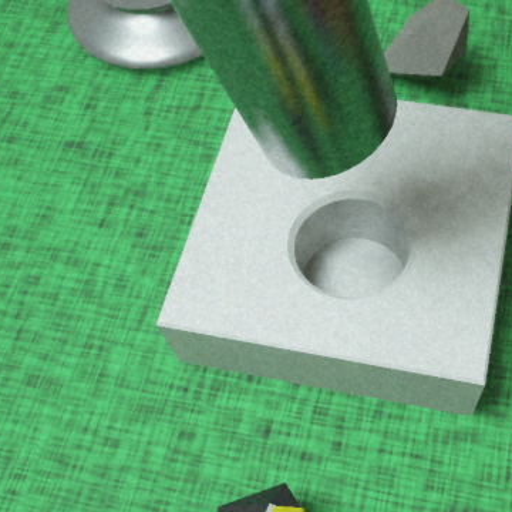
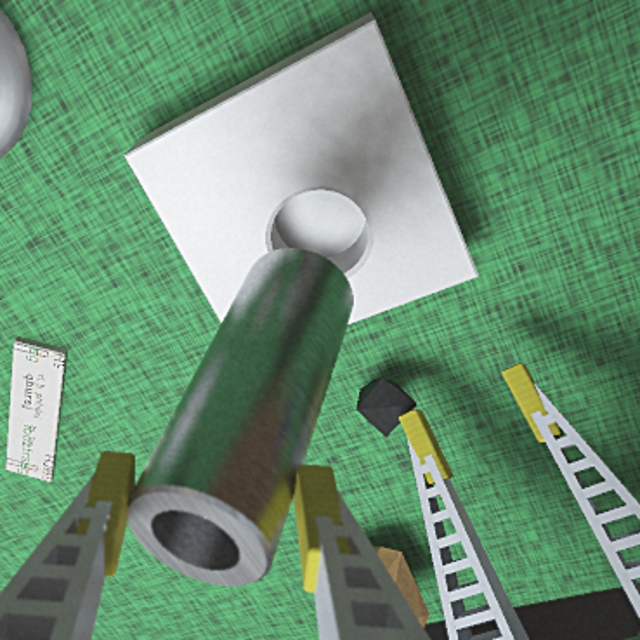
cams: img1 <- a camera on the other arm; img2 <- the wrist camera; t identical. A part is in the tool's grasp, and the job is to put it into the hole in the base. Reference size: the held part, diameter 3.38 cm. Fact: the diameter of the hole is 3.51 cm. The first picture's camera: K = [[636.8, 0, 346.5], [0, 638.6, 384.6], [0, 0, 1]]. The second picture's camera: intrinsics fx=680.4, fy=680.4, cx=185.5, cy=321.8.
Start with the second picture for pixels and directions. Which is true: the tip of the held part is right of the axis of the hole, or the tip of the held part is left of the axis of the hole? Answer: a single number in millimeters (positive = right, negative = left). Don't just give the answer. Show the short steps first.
Leading end at (298, 294), hole at (318, 238)
Gap along the axis ≈ 45.2 mm
Pushed straight in, it lands at (303, 239)
Its miss has a component of 15.5 px left
Scale that way ≈ 2.79 px/mm
Offset = 15.5 / 2.79 = 5.6 mm
So: -5.6

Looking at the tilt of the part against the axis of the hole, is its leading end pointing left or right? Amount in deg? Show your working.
Leading end at (298, 294)
50 mm back along its center line: (250, 408)
If it were straight, that would be at (290, 386)
The difference has a component of 39.5 px left
At about 4.02 px/mm, that's 39.5 / 4.02 = 9.8 mm
Its rear end leans asin(9.8 / 50) = 11° that way, so its leading end points right
So: 11° right

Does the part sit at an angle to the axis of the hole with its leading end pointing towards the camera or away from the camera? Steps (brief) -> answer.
Leading end at (298, 294)
50 mm back along its center line: (250, 408)
If it were straight, that would be at (290, 386)
The difference has a component of 29.8 px away from the camera
At about 3.27 px/mm, that's 29.8 / 3.27 = 9.1 mm
Its rear end leans asin(9.1 / 50) = 10° that way, so its leading end points towards the camera
So: towards
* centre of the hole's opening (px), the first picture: (351, 242)
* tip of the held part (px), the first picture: (327, 119)
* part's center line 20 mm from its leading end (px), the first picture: (295, 49)
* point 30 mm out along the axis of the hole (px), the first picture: (348, 173)
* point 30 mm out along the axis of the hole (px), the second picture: (317, 273)
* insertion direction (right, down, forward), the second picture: [0.18, -0.48, 0.86]
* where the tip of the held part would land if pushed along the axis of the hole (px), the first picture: (336, 234)

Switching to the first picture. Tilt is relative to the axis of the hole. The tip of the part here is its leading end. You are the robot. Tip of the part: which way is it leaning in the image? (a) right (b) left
a

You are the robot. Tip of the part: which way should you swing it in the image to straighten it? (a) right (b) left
b

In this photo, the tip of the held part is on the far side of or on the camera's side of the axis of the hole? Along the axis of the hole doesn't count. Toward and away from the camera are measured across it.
far side
